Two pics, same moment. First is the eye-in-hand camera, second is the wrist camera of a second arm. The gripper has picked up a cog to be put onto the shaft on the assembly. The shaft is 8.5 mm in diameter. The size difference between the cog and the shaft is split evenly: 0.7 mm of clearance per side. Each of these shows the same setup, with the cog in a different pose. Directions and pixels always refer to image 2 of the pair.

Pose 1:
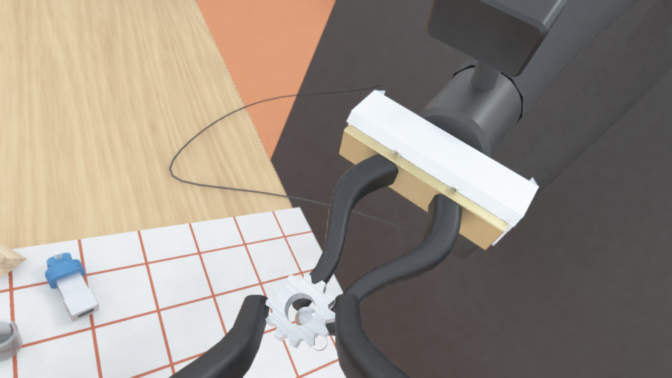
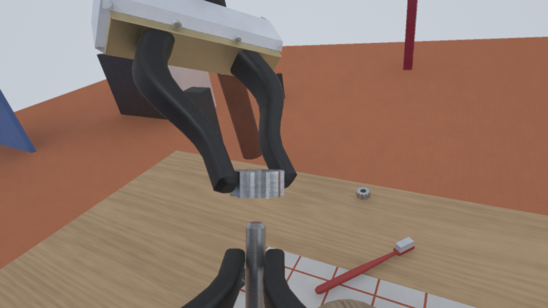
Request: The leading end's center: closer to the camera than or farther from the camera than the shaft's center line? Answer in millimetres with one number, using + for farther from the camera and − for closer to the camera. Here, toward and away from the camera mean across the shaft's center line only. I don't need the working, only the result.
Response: 0.0

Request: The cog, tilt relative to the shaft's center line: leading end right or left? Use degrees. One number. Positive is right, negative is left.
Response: 0

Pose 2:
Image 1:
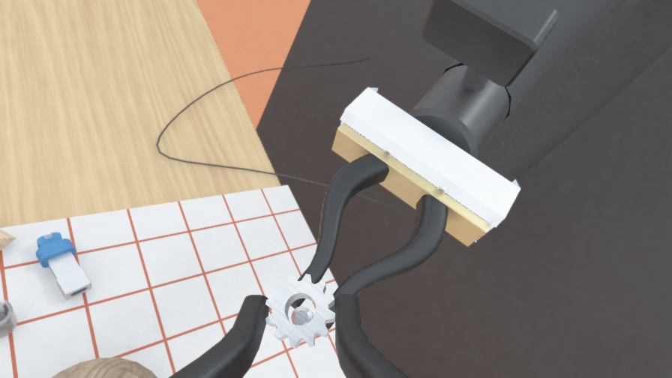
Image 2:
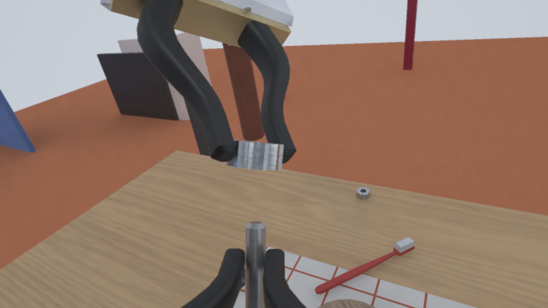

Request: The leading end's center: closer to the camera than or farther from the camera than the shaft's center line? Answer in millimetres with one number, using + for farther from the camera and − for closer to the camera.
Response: -1.1

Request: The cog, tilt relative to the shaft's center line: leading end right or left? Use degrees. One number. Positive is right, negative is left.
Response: -5
